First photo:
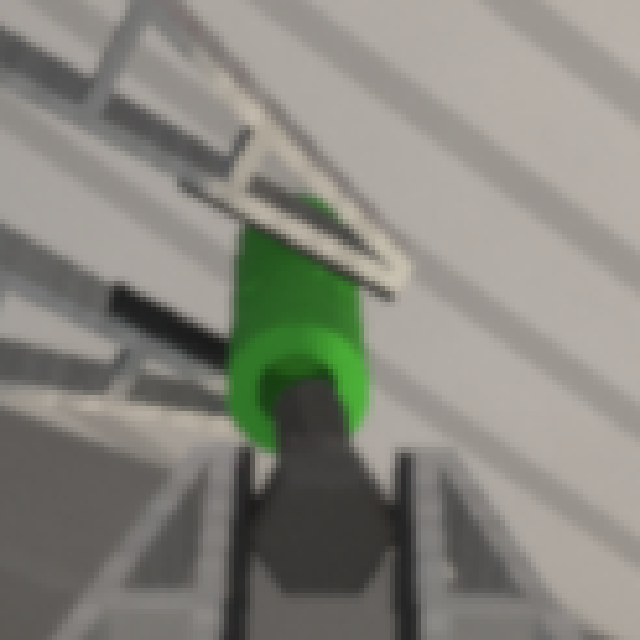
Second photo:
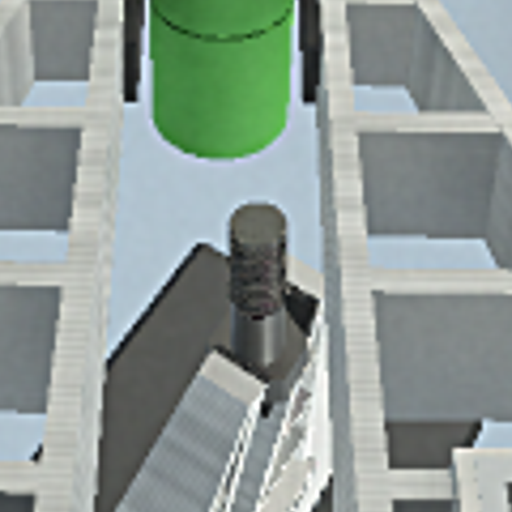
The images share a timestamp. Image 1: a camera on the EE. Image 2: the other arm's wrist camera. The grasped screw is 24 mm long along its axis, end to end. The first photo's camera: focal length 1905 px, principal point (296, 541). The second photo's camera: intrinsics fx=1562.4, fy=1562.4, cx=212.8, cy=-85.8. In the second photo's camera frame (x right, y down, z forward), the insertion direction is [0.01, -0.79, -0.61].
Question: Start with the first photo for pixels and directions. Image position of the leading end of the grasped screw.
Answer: (309, 412)
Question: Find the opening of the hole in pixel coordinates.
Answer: (297, 392)
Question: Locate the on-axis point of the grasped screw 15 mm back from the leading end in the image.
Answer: (317, 488)
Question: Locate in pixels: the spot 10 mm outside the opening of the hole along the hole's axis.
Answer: (298, 437)
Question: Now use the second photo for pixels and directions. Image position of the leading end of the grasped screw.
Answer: (258, 223)
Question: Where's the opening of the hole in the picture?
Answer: (220, 109)
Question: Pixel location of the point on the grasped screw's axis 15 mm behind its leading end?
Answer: (258, 318)
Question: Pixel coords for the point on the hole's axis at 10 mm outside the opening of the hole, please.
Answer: (218, 183)
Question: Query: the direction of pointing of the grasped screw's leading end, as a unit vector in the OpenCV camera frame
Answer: [-0.02, -0.78, -0.62]
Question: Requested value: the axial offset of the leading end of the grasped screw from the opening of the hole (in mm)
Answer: 14.2
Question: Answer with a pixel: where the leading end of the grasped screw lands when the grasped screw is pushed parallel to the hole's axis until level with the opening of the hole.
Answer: (262, 119)
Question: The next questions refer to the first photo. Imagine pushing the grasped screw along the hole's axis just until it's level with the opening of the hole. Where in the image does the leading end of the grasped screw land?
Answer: (307, 349)
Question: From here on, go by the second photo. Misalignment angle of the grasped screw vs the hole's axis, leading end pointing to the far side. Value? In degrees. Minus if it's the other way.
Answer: -1
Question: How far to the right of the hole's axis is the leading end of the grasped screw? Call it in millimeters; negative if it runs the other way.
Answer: 3.9
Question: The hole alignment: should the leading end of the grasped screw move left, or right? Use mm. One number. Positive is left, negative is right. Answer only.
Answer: 3.9
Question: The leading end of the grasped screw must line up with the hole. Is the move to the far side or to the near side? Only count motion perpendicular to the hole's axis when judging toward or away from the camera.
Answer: Far side
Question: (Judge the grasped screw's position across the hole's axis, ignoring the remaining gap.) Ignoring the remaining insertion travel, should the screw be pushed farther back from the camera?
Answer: Yes.
